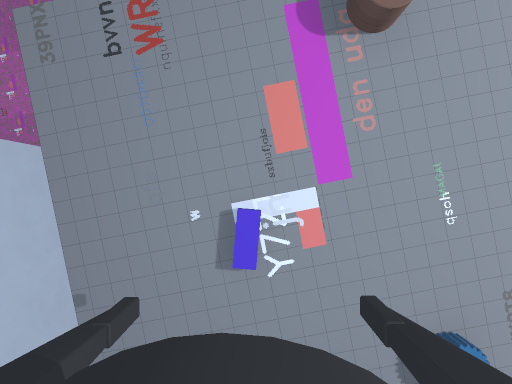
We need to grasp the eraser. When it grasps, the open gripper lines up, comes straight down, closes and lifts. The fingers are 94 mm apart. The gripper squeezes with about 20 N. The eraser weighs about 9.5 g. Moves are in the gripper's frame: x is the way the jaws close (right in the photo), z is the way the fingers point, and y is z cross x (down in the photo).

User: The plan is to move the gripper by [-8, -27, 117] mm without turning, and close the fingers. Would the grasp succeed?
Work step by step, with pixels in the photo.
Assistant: Open fingertips: [192, 215] and [297, 214]
Their height above the table: 5 mm
Way in: clear.
The fingers overlap it by 7 mm from their tips.
Width at the pads: 20 mm
Once gripped, the pads press on it head-on.
Weight: about 9.5 g
Center of mass: [247, 238], 21 mm horizontally from the middle of where it's gripped
The pads can hold that.
Answer: Yes
